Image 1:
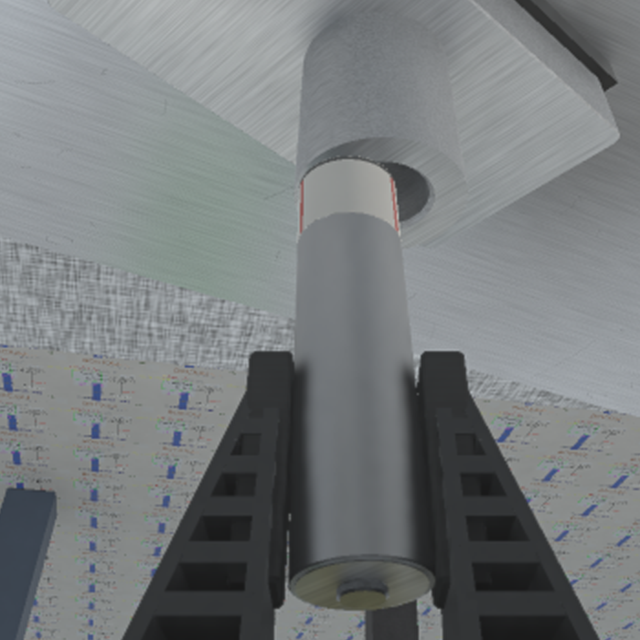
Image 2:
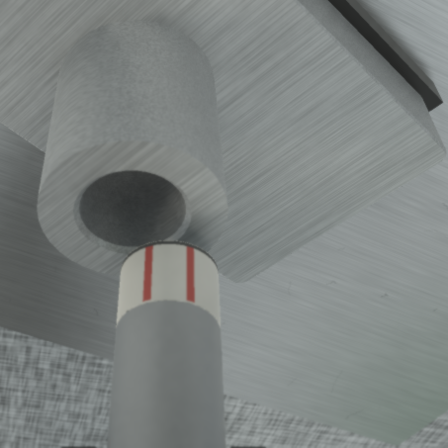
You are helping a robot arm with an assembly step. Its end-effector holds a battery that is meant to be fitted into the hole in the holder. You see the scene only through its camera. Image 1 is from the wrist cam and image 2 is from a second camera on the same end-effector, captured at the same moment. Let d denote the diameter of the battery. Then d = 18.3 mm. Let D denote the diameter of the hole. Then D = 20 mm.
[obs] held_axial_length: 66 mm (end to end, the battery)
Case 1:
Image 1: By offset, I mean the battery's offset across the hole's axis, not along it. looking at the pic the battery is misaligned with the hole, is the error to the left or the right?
to the left
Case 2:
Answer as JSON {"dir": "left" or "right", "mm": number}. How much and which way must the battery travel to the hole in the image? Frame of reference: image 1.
{"dir": "right", "mm": 6.6}
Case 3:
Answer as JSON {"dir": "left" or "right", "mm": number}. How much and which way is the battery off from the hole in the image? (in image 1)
{"dir": "left", "mm": 6.6}
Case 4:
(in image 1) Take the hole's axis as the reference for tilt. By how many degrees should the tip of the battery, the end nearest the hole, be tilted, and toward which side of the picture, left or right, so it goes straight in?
1.7° to the right
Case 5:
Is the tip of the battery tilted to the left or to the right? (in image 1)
The tip is tilted to the left.
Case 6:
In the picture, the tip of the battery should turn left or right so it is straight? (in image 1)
right
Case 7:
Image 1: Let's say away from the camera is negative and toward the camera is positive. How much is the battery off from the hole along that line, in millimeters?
+9.7 mm
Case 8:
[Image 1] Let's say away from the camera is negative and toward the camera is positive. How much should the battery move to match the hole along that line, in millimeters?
-9.7 mm
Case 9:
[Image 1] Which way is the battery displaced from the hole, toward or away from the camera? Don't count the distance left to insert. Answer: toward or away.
toward
